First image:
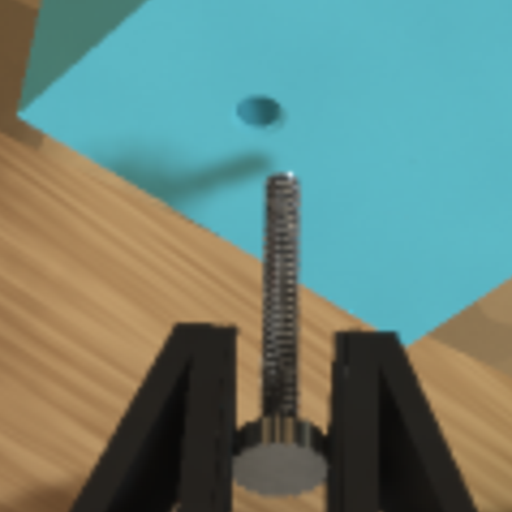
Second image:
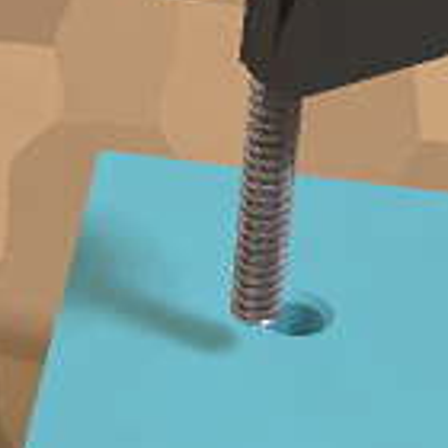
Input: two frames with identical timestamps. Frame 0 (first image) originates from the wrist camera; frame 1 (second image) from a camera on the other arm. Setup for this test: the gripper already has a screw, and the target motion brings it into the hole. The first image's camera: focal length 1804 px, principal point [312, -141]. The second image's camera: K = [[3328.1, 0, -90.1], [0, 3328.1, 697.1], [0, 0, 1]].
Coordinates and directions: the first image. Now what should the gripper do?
Tilt the screw's back end 3 degrees toward the camera, pivoting on its tip. Shift the screw 2 mm left and 4 mm toward the camera. Then guide it straight in.
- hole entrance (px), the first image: [257, 116]
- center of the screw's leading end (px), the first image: [282, 182]
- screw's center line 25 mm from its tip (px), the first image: [279, 456]
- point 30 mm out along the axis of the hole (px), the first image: [236, 432]
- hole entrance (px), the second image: [294, 312]
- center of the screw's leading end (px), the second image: [255, 312]
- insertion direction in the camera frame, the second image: [-0.03, 0.74, 0.68]
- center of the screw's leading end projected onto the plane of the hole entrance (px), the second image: [250, 354]
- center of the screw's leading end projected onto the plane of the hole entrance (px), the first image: [283, 155]
